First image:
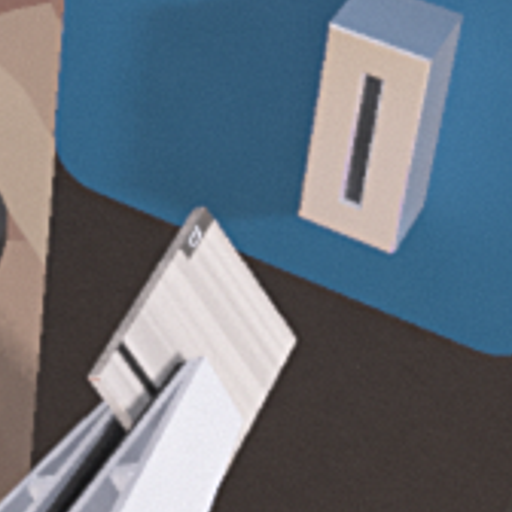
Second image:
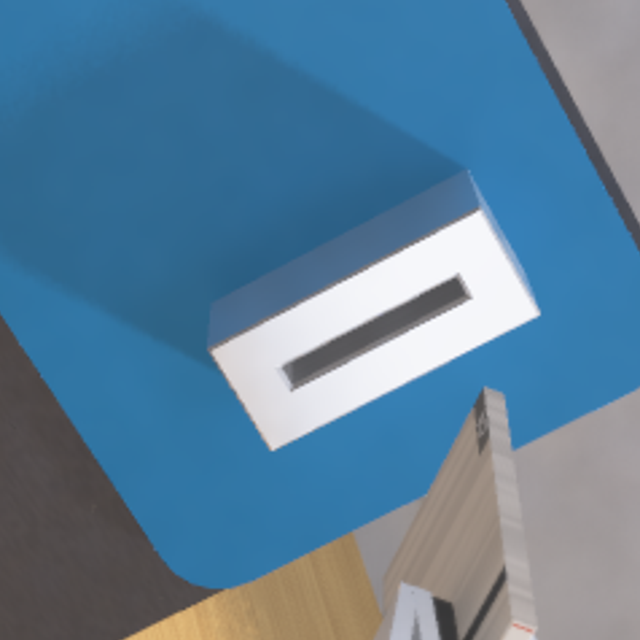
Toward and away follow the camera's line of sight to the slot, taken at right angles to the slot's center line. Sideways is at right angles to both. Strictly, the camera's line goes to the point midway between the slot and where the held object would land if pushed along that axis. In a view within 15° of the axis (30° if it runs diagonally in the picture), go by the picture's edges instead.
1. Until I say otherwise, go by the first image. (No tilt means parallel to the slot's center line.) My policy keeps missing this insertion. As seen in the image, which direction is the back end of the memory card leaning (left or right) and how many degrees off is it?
Right, 4 degrees
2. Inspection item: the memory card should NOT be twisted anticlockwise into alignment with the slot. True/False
True
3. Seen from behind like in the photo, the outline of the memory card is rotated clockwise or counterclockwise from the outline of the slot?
counterclockwise
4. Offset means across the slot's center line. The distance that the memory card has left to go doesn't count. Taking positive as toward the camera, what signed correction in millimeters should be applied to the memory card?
-4.6 mm
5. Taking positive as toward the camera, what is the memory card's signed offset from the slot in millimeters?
+4.6 mm
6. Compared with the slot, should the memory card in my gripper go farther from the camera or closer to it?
It should go farther from the camera.
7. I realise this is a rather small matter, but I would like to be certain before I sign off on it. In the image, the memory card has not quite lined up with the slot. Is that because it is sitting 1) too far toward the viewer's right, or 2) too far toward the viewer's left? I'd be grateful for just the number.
2
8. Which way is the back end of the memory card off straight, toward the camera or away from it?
Away from the camera, by 4°.
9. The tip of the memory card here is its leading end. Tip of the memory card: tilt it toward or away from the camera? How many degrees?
Away, 4°
